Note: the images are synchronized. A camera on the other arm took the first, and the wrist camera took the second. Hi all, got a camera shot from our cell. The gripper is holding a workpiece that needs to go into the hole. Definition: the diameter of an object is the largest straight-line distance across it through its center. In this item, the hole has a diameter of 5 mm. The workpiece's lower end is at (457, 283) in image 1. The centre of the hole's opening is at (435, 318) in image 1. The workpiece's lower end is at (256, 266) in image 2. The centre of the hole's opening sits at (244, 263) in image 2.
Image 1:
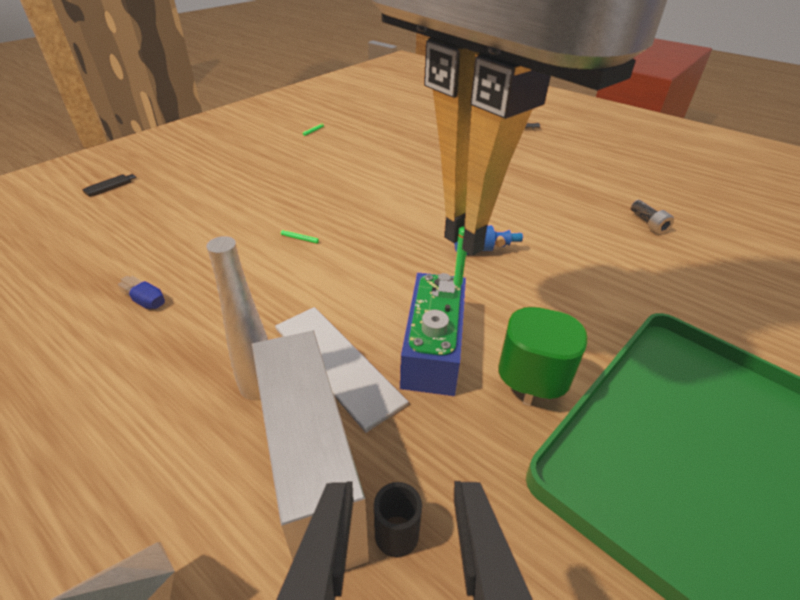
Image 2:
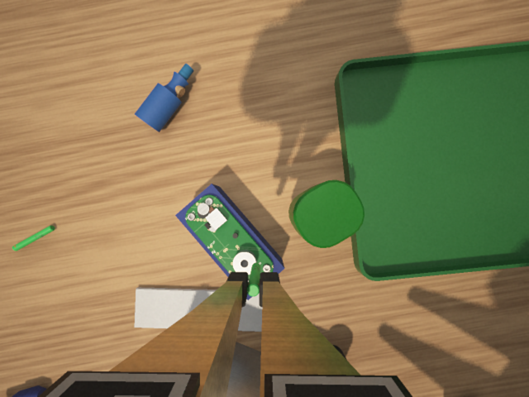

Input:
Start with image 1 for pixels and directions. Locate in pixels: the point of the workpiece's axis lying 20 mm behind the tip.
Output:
(461, 251)

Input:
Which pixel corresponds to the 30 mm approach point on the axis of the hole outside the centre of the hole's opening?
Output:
(439, 276)

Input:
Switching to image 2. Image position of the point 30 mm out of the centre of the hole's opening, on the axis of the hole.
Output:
(239, 278)

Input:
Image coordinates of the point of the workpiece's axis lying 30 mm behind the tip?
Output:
(253, 287)

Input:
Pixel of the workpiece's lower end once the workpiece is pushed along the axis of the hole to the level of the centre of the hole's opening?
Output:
(258, 255)

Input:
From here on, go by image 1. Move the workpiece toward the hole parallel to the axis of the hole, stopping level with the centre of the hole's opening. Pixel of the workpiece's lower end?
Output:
(452, 323)

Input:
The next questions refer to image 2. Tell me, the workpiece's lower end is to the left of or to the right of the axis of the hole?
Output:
right

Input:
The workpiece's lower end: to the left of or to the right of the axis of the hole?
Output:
right

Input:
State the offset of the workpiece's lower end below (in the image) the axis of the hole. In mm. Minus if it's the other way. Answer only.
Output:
-5.1

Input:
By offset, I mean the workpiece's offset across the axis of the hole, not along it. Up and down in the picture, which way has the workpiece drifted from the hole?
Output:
Up
